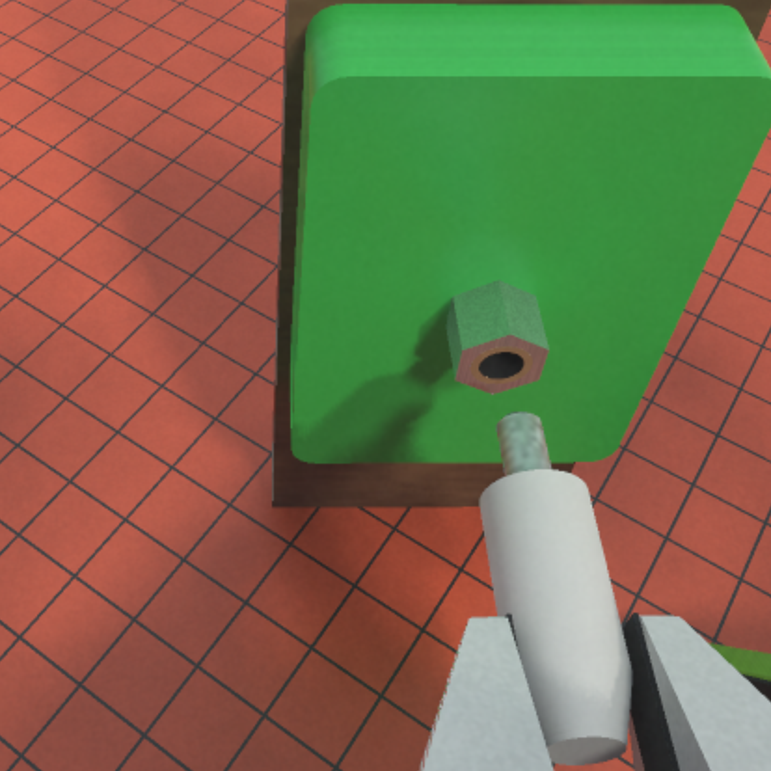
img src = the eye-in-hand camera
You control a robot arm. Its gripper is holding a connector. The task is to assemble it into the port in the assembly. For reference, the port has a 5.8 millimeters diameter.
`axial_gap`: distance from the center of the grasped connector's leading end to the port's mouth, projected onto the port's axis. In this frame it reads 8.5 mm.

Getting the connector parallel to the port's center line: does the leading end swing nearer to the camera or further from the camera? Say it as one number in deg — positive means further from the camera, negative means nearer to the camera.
-1

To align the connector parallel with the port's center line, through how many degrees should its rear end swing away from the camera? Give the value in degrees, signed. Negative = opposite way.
1
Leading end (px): (517, 420)
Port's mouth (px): (501, 365)
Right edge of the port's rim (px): (524, 361)
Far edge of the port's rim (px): (504, 378)
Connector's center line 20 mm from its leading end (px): (547, 570)
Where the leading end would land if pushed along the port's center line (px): (506, 365)
